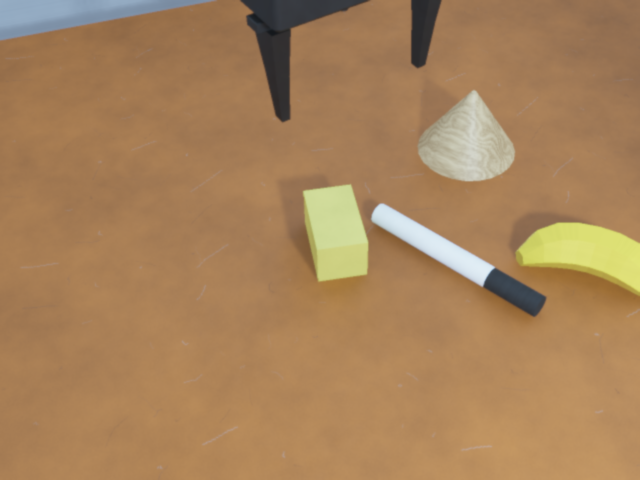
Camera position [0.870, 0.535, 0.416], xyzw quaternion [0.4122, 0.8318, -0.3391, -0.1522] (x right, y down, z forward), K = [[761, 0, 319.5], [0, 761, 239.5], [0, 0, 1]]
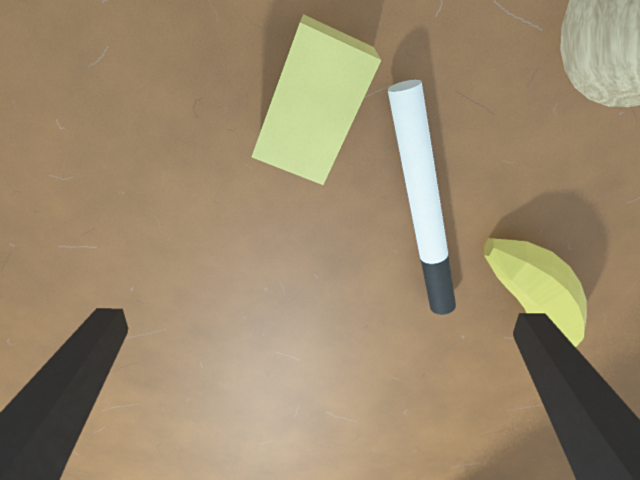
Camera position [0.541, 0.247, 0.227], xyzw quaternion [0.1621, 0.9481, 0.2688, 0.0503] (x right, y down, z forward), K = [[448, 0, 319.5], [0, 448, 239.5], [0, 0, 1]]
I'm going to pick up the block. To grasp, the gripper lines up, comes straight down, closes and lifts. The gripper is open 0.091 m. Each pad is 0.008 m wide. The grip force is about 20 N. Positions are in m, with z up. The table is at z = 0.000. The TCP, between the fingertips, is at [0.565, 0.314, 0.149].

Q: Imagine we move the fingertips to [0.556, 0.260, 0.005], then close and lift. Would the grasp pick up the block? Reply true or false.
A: false
